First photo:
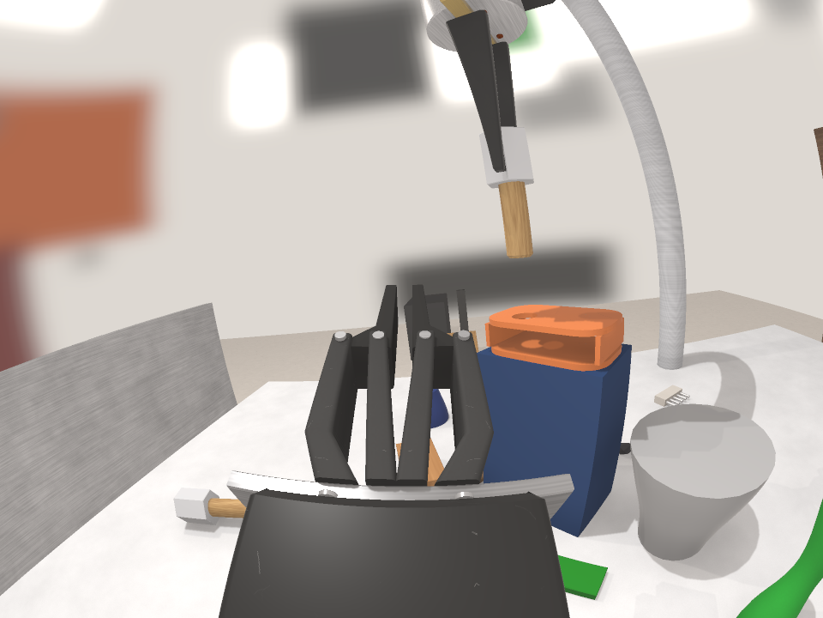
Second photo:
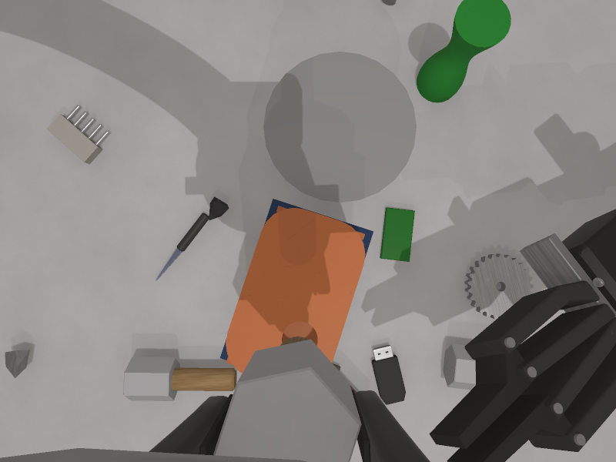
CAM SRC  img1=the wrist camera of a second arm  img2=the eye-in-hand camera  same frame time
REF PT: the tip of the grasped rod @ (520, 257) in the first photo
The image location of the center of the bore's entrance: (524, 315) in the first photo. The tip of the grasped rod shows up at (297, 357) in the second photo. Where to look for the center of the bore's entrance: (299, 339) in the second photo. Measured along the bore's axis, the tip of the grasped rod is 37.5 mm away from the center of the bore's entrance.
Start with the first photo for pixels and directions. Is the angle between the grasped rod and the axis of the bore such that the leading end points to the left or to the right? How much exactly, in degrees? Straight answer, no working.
0°
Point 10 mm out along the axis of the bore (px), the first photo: (523, 300)
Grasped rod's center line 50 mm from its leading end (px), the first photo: (510, 178)
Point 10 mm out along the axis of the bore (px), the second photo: (299, 343)
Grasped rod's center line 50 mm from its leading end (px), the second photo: (292, 397)
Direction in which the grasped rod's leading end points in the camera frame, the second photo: [0.01, 0.05, 1.00]
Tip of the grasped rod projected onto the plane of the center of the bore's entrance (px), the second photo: (300, 339)
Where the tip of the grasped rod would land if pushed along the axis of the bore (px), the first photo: (524, 315)
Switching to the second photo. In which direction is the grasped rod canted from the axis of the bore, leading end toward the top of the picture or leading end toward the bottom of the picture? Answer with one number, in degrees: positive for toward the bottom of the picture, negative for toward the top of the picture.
0
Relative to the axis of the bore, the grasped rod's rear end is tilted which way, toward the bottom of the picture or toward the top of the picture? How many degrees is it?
0°
